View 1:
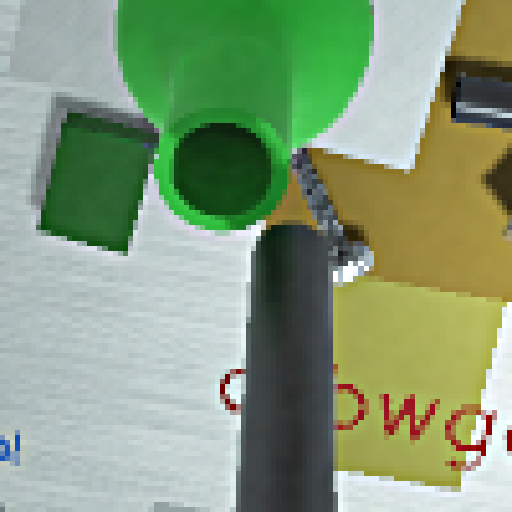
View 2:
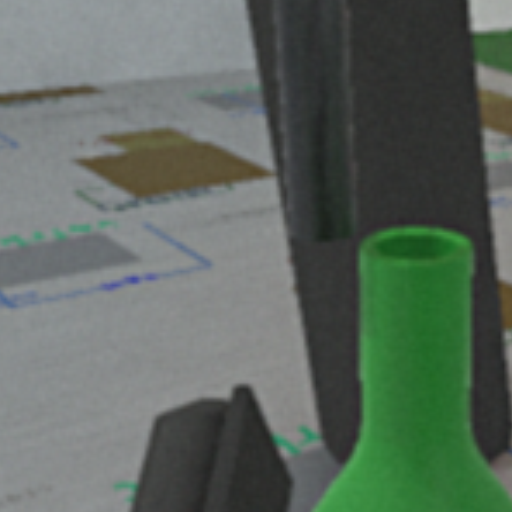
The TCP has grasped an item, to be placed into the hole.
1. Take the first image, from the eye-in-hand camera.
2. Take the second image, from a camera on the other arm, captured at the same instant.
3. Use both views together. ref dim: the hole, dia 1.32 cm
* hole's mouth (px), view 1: (221, 170)
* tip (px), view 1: (291, 258)
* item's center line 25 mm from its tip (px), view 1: (289, 351)
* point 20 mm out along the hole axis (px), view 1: (211, 232)
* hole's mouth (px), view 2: (416, 246)
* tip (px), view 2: (323, 231)
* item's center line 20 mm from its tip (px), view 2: (316, 107)
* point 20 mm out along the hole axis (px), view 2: (416, 123)
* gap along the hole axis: 1.7 mm
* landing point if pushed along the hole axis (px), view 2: (323, 242)
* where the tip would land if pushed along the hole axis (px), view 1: (291, 252)
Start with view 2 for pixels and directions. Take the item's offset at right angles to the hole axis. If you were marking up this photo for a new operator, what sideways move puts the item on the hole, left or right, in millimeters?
Right, 14.4 mm
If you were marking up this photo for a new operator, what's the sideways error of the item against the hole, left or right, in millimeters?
Left, 14.4 mm
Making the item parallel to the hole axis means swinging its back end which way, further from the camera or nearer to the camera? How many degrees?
nearer, 1 degree
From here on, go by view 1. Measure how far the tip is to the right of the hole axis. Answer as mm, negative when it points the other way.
10.1
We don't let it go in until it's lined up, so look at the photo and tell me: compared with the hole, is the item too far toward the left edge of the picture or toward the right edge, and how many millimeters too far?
Toward the right edge, 10.1 mm
